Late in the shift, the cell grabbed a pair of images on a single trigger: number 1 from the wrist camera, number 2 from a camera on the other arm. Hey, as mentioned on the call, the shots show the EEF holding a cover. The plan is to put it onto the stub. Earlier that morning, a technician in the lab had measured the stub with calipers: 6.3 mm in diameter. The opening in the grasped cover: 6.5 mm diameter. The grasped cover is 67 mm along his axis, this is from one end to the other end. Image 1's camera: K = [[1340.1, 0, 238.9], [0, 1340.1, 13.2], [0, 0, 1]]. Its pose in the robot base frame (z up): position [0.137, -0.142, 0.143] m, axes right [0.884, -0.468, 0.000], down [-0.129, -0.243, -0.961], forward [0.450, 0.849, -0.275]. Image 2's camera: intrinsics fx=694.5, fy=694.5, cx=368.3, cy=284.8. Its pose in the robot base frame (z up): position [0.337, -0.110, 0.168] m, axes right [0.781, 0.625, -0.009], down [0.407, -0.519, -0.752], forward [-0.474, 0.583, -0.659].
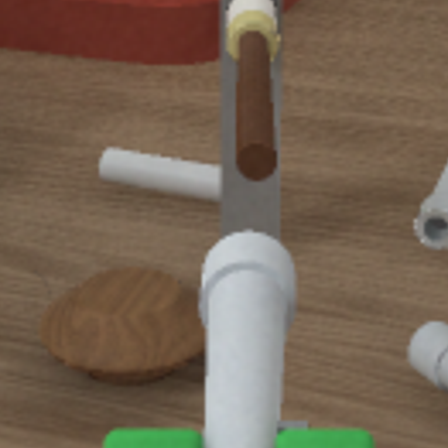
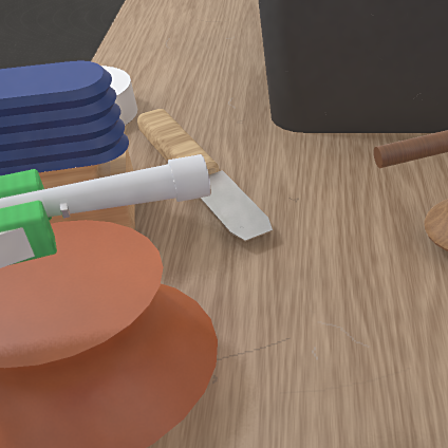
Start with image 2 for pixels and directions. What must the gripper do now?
Tilt the cover's back end 3° toward the bottom of the picture, pivoting on its leading end. Move the cover 6 mm toward the bottom of the picture and 2 mm further from the camera. Then push it straight on.
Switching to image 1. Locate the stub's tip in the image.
(256, 162)
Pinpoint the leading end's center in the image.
(249, 273)
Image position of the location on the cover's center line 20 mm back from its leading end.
(245, 355)
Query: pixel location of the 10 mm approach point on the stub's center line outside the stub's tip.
(257, 188)
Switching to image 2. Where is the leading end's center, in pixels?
(206, 175)
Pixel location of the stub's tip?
(377, 157)
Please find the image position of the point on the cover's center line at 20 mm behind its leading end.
(127, 189)
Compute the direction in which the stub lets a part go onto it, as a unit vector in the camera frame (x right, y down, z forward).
[0.92, -0.27, 0.29]
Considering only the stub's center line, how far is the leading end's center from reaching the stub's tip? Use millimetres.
49 mm
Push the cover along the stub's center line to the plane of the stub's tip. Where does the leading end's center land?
(375, 137)
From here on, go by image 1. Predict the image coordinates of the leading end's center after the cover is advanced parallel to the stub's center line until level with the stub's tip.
(246, 127)
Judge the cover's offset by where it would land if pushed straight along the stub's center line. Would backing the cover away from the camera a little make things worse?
No
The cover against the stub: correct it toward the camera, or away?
away
